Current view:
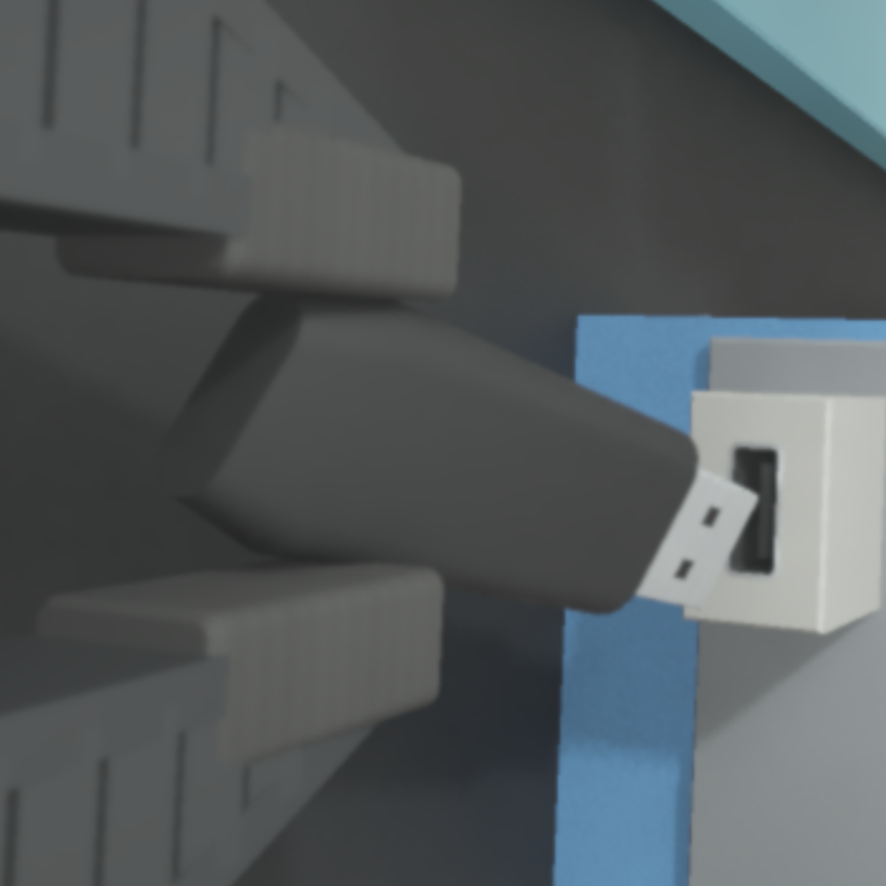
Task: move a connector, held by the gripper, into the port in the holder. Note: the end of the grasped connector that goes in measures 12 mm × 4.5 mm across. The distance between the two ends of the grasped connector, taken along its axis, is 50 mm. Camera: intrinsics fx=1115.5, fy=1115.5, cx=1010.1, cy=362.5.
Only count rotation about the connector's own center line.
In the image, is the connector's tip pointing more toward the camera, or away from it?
Away
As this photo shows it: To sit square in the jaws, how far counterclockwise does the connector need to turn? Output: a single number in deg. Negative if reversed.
19
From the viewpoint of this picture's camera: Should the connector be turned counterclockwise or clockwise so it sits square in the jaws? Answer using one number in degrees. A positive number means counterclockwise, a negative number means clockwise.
19
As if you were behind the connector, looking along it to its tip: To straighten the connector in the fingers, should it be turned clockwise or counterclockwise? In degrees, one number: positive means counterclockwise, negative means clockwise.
19
